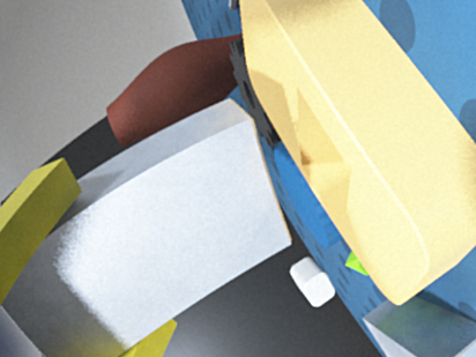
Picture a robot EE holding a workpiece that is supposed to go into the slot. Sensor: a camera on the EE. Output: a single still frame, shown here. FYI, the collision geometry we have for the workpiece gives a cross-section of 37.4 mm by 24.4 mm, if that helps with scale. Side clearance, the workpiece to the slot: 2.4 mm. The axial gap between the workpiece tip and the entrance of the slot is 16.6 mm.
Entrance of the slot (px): (321, 167)
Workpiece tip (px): (259, 169)
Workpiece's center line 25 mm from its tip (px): (179, 212)
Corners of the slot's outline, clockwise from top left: (296, 86), (351, 170), (344, 232), (301, 165)
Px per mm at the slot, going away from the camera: 0.8
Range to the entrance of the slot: 12.6 cm
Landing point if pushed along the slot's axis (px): (311, 140)
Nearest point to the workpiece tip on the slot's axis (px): (272, 195)
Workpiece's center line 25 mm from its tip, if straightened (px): (182, 218)
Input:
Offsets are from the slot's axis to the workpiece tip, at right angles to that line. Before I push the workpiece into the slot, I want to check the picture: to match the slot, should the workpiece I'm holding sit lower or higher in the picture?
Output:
lower
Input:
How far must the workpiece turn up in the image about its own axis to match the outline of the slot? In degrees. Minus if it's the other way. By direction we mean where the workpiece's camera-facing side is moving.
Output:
-35
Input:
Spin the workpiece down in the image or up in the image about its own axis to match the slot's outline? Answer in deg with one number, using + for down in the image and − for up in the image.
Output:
35
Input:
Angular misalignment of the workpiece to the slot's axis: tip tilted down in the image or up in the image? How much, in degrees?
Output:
4° down
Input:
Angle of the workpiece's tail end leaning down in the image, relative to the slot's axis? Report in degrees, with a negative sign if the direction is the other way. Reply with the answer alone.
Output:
-4
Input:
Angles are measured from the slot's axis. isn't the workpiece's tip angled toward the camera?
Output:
no
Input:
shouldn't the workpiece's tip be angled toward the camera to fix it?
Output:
yes
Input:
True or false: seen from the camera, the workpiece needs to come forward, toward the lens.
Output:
False
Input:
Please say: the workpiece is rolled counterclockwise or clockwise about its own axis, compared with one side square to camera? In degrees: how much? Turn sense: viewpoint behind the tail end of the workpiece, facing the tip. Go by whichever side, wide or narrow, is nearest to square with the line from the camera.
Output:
25° clockwise
